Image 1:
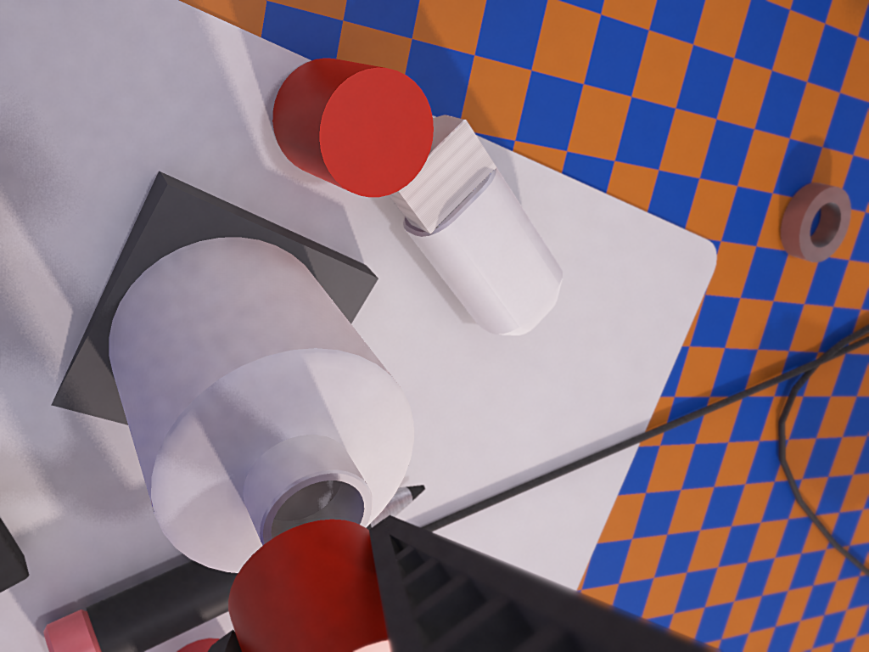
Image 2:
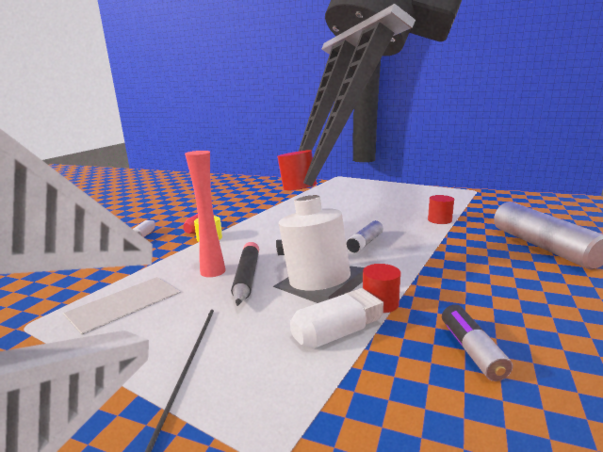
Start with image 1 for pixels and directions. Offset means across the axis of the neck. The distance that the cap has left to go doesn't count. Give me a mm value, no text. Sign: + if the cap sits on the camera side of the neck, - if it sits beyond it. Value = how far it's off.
-2.6
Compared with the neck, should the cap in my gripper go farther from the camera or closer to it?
It should go closer to the camera.
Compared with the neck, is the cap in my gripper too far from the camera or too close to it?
It's too far from the camera.
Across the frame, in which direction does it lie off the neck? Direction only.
left
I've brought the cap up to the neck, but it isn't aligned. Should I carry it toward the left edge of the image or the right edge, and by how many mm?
The right edge, 5.6 mm
